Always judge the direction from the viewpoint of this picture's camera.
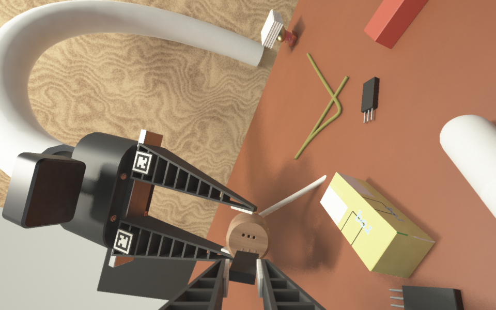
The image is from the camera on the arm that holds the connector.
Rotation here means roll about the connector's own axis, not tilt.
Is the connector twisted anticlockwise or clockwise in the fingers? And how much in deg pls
Clockwise, 7 deg
